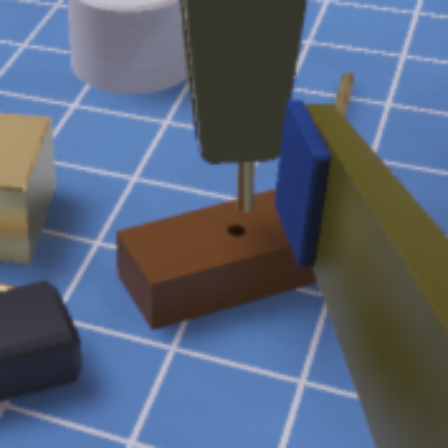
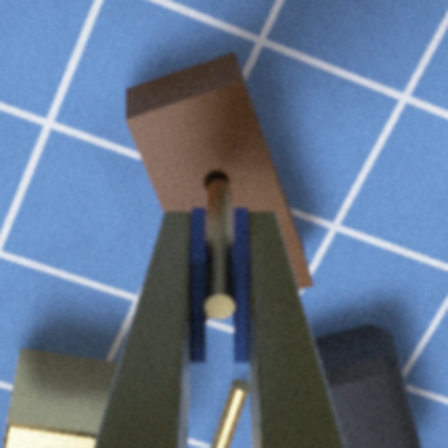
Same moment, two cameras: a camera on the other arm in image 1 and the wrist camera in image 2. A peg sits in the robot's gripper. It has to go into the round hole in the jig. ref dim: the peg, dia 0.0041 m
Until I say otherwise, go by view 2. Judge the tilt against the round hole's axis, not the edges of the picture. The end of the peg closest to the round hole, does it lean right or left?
It leans right.
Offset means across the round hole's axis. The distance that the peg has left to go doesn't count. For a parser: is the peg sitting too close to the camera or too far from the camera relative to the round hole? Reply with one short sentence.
It is too close to the camera.
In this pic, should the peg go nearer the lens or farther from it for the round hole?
Farther
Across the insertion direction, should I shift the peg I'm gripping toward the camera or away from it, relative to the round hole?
I should shift it away from the camera.
